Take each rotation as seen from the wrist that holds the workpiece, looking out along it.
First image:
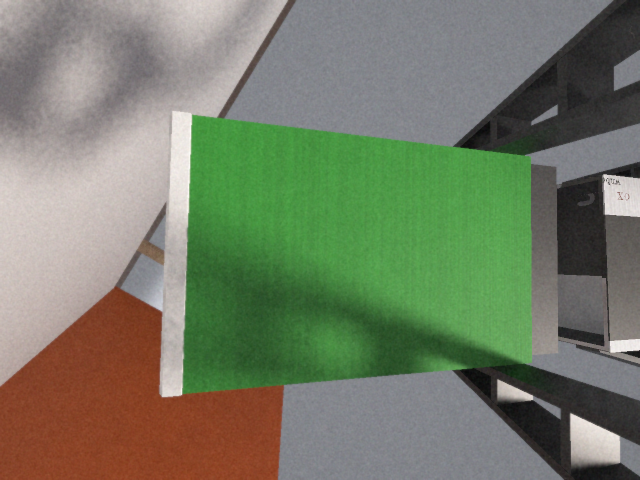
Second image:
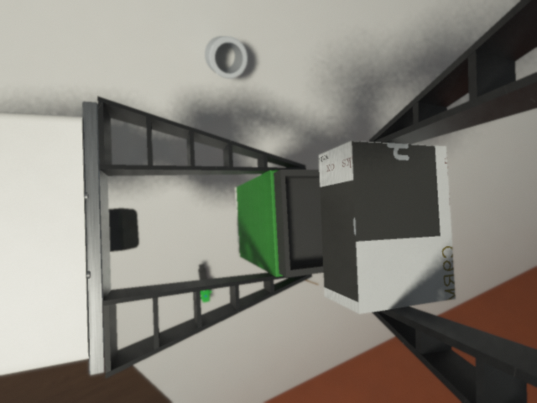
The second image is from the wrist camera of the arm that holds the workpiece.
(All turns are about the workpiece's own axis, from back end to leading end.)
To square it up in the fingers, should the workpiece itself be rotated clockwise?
yes
